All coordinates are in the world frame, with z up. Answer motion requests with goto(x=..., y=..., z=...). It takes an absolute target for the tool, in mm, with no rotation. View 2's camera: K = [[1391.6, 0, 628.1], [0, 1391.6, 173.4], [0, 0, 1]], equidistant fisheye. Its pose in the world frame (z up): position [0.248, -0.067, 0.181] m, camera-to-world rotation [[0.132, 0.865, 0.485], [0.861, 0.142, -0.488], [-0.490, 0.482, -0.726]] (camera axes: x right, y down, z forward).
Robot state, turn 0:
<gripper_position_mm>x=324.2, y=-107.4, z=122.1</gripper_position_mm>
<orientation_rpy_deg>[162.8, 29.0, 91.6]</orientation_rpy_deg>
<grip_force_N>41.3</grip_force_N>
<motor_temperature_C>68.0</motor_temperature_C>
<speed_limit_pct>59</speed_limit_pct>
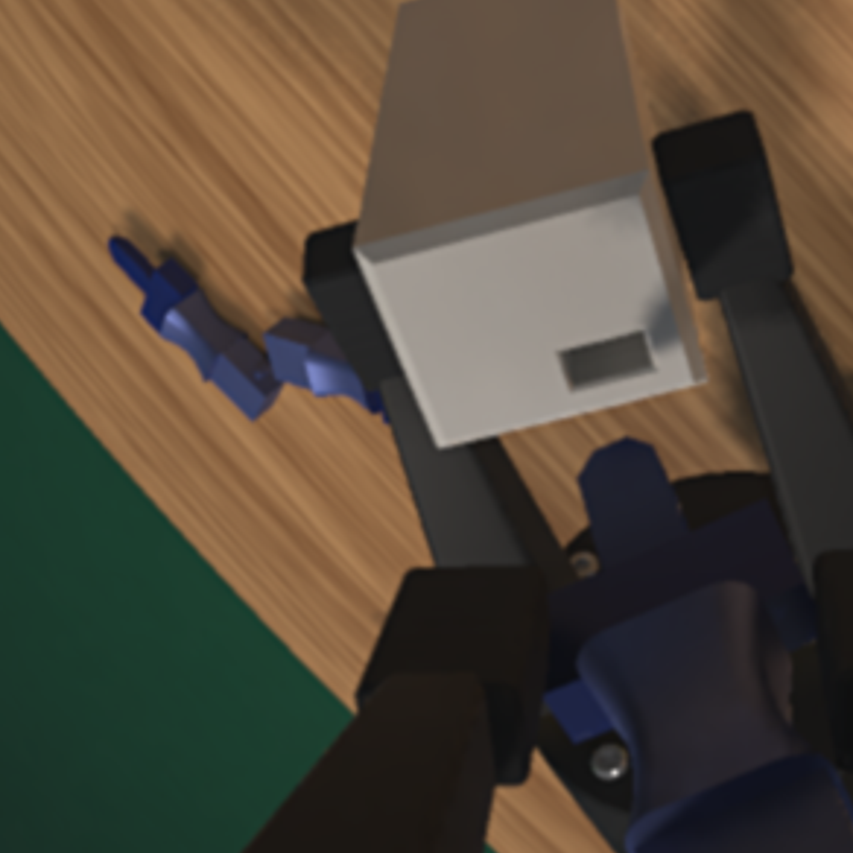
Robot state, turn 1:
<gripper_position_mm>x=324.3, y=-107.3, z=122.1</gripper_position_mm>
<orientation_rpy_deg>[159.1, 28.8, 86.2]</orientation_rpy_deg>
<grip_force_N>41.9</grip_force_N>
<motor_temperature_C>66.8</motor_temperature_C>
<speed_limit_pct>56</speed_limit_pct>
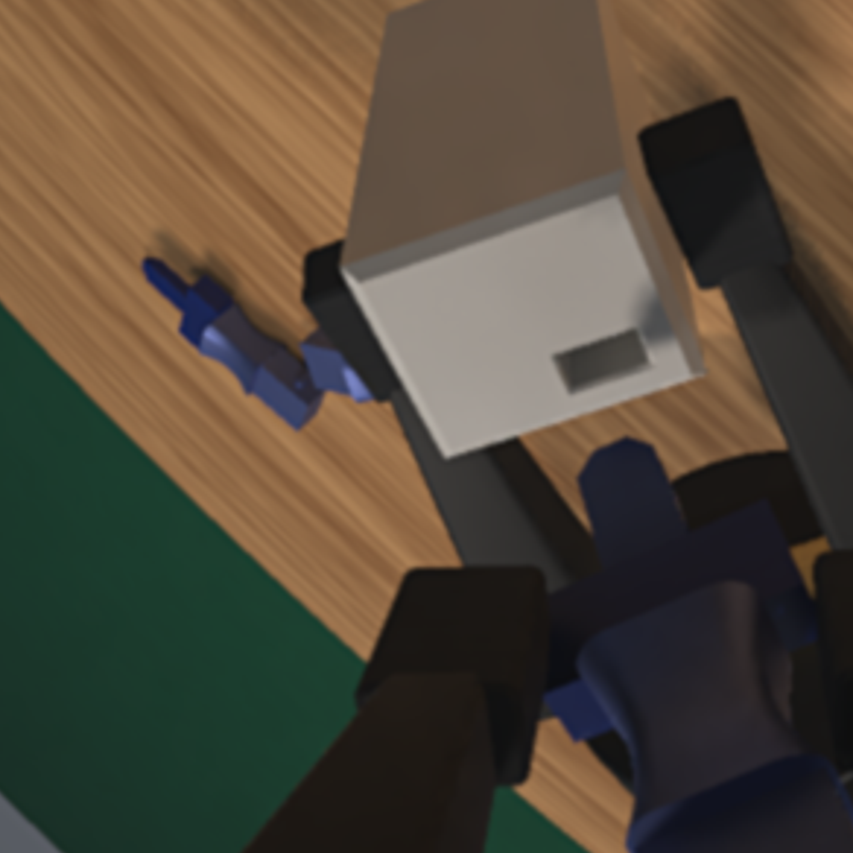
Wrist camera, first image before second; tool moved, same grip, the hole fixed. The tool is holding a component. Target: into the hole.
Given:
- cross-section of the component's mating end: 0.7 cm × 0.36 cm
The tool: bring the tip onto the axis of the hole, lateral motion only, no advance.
goto(x=320.1, y=-107.1, z=121.9)
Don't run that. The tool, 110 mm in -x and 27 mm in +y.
goto(x=214.3, y=-80.3, z=122.1)
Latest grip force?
41.9 N
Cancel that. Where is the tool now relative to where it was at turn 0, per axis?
x=0.1, y=0.1, z=0.0
